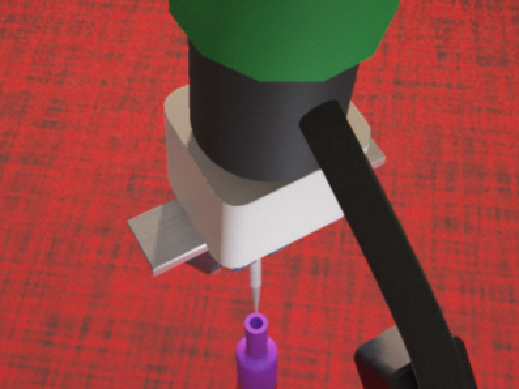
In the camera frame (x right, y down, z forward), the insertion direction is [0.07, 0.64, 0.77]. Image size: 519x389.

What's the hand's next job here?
It's lined up and straight, so guide it straight in.
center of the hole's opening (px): [256, 323]
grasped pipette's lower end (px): [256, 311]
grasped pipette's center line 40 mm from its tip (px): [254, 271]
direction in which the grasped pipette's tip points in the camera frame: [0.07, 0.63, 0.77]
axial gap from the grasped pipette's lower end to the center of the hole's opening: 11.0 mm
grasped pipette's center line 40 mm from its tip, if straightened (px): [255, 270]
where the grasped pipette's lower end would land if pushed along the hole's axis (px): [256, 321]
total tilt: 0 degrees
